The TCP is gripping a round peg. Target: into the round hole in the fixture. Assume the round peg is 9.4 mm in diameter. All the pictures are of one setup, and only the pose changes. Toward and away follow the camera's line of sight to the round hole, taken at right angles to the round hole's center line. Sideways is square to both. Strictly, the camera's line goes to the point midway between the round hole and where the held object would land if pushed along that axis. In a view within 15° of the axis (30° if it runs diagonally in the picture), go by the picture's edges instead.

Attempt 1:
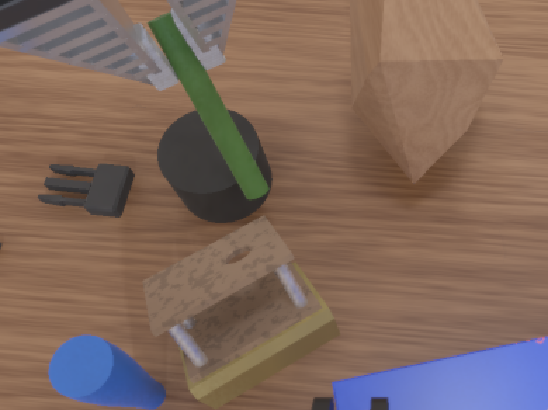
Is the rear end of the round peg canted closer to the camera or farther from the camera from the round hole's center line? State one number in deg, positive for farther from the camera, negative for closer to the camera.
0.0
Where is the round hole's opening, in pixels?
(237, 254)
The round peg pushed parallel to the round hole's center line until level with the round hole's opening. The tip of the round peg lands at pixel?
(267, 210)

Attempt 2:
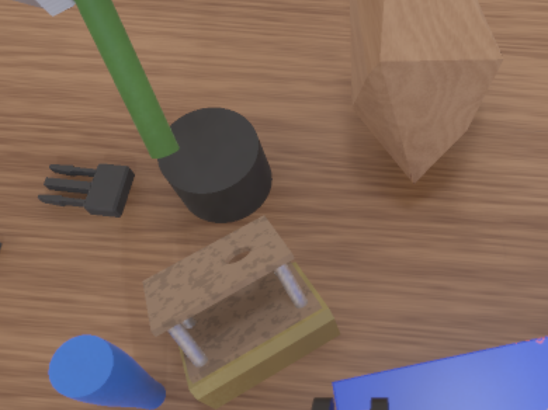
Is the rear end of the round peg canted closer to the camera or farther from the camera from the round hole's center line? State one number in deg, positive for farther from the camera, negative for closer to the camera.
1.0
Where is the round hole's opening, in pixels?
(237, 254)
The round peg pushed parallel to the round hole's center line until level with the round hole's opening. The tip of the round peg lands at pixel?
(227, 251)

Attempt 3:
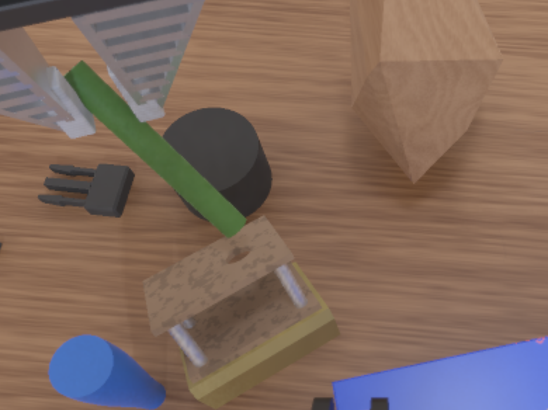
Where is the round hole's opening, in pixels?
(237, 254)
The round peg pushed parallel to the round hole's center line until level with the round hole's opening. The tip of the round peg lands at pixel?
(248, 248)
